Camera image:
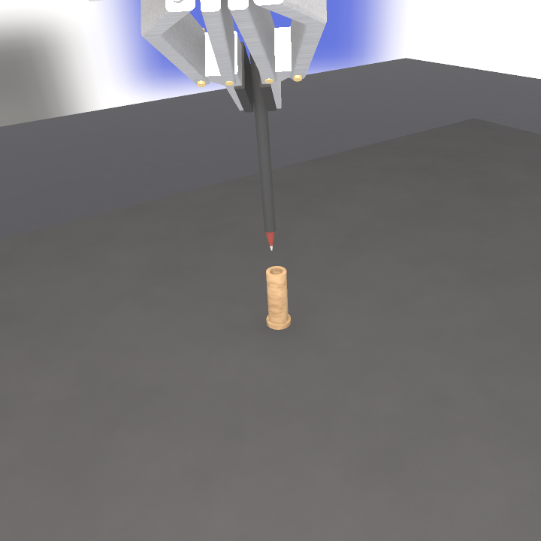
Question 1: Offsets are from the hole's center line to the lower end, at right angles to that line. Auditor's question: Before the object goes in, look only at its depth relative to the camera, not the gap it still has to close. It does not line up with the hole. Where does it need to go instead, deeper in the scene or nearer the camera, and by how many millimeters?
Nearer the camera, 13.3 mm
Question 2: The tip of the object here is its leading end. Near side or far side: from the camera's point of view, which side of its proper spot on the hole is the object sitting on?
Far side
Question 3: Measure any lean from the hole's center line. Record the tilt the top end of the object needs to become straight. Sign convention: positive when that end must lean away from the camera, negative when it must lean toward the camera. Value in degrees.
-1.7°
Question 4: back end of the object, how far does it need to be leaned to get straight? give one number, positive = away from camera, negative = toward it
-1.7°
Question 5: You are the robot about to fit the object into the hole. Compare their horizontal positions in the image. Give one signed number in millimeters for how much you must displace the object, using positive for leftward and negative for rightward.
-2.5 mm
